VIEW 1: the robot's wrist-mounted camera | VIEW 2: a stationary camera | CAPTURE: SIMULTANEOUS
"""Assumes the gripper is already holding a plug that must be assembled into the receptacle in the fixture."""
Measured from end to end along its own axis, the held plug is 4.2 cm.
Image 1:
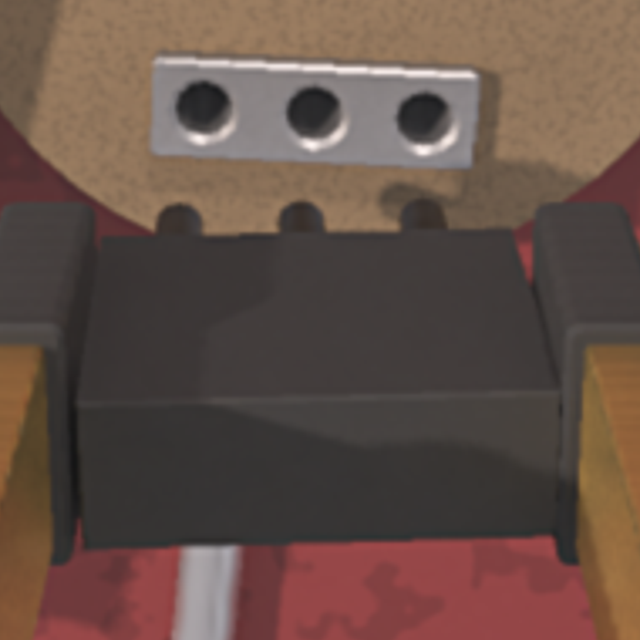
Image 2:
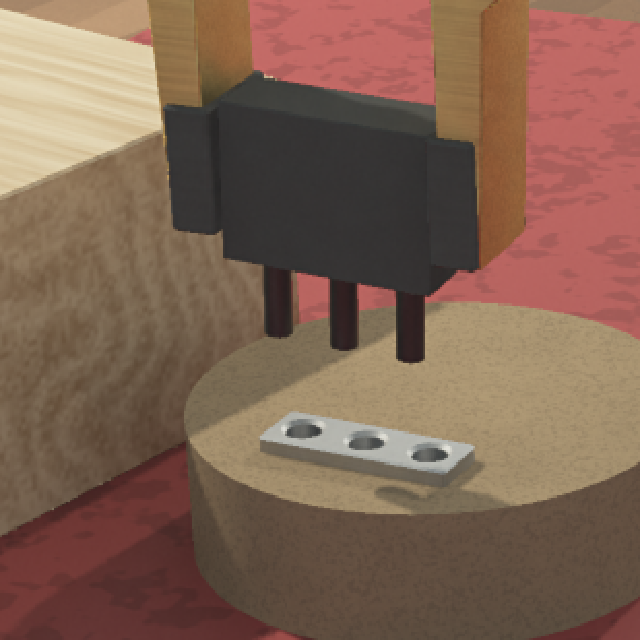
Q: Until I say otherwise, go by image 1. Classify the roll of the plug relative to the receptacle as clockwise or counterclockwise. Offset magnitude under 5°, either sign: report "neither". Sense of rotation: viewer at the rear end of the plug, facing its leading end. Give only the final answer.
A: neither
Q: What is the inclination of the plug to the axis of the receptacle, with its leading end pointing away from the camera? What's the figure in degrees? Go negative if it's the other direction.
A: 0
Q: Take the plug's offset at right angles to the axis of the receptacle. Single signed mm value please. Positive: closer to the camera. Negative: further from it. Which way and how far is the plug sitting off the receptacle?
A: -3.3
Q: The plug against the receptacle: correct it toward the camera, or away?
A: toward the camera
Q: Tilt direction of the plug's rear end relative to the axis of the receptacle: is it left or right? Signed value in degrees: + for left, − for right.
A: -3
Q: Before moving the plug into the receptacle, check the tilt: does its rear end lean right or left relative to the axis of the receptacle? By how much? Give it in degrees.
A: Right, 3°
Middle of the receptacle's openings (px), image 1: (314,116)
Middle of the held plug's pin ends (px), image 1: (301,222)
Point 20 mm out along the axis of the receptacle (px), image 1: (314,197)
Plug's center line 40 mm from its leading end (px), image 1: (320,457)
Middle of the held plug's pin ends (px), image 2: (344,344)
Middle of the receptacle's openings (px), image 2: (366,440)
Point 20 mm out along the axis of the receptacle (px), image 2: (360,331)
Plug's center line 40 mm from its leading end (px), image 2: (341,117)
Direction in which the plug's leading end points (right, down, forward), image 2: [-0.03, 0.89, 0.45]
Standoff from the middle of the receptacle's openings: 18.7 mm
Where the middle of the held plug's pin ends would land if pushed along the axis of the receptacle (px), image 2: (350,447)
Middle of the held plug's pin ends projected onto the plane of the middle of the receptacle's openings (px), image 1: (302,144)
